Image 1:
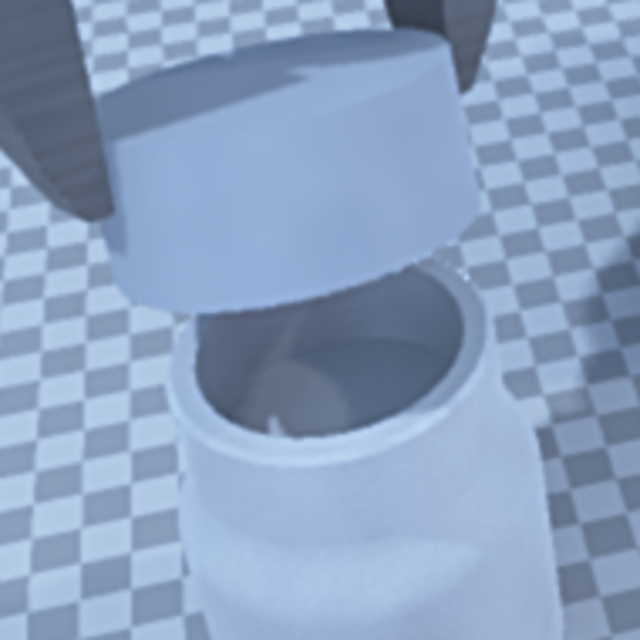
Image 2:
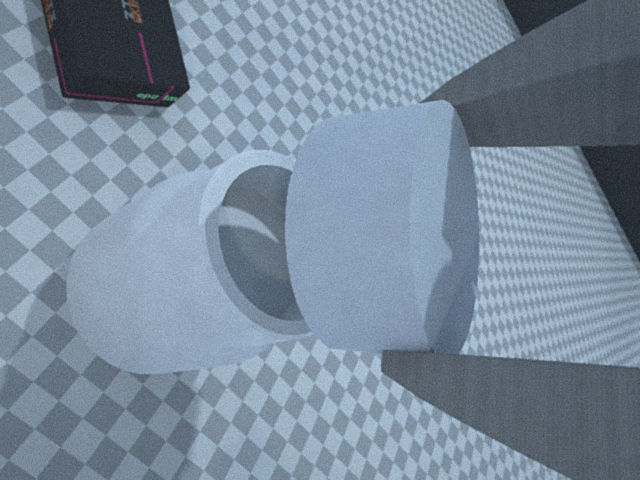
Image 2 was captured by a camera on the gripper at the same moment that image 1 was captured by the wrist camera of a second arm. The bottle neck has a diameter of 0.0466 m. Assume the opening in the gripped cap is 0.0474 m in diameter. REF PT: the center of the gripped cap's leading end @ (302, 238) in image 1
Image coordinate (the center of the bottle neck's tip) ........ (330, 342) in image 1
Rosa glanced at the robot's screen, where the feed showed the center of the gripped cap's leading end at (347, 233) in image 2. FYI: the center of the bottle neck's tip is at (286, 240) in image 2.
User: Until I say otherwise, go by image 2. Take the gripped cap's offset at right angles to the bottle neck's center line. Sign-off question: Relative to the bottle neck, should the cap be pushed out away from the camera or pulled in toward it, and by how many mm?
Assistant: In toward the camera, 2.6 mm

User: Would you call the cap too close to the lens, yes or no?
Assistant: No

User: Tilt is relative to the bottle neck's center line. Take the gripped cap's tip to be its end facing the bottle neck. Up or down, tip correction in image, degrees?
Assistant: Down 16°

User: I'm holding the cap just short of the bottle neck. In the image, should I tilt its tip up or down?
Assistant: Down

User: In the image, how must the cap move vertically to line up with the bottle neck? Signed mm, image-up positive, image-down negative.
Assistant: +3.0 mm

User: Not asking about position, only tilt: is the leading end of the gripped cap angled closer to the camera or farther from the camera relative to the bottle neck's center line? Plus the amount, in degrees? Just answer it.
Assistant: closer, 11°

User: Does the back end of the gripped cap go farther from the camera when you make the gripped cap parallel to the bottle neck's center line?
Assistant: no
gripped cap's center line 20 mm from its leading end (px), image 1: (269, 101)
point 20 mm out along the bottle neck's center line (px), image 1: (306, 233)
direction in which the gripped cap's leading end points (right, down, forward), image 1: [0.15, 0.94, 0.32]
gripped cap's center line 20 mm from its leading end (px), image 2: (437, 230)
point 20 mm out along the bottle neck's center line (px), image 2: (348, 218)
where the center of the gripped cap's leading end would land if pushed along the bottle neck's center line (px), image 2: (298, 249)
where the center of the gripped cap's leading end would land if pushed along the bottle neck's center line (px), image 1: (322, 326)
